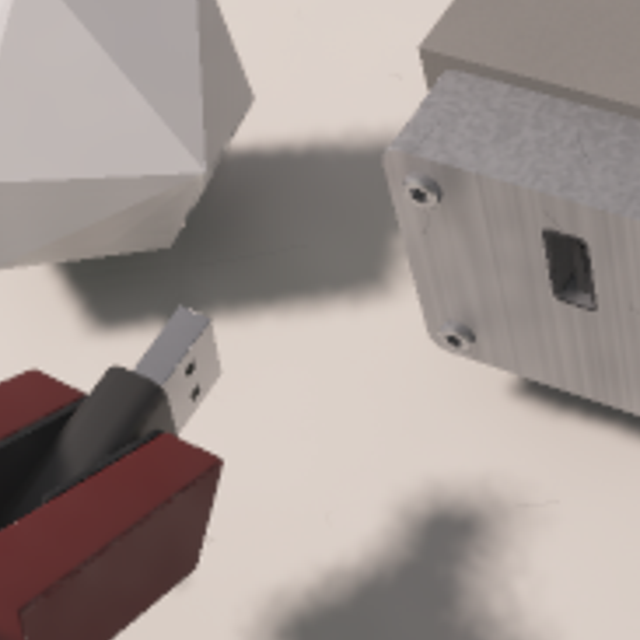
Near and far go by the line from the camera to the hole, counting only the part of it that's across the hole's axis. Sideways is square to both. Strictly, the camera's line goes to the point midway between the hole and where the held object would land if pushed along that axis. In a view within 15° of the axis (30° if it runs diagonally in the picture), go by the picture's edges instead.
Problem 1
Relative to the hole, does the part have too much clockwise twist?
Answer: Yes.

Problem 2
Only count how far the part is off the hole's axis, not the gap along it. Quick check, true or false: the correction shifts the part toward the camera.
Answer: True

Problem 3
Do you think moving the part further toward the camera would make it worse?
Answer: No

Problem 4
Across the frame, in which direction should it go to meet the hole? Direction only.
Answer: right

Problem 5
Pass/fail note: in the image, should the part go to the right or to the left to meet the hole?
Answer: To the right

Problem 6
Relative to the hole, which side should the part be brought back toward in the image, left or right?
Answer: Right
